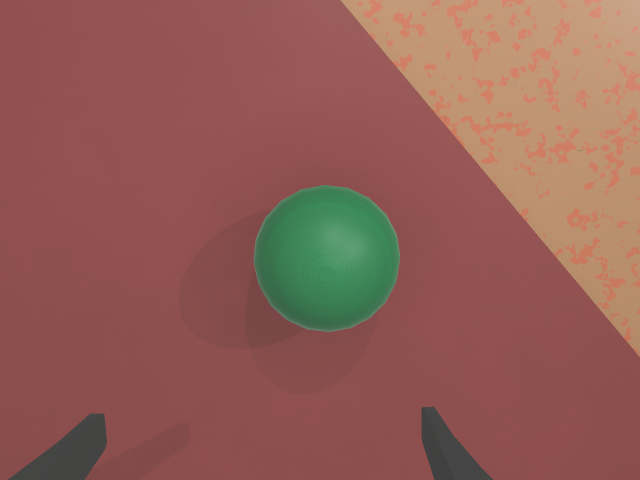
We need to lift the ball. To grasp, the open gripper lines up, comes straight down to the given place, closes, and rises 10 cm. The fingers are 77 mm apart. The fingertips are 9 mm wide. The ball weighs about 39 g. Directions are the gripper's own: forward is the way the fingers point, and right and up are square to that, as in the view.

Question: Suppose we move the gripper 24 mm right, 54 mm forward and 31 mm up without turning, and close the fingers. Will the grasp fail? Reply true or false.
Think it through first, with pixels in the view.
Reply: Open fingertips: [234, 258] and [464, 254]
Their height above the table: 29 mm
Way in: clear.
The fingers overlap it by 20 mm from their tips.
Width at the pads: 48 mm
Once gripped, the pads press on it about 10° from head-on.
Weight: about 39 g
Center of mass: [326, 257], 1 mm horizontally from the middle of where it's gripped
The pads can hold that.
Answer: false
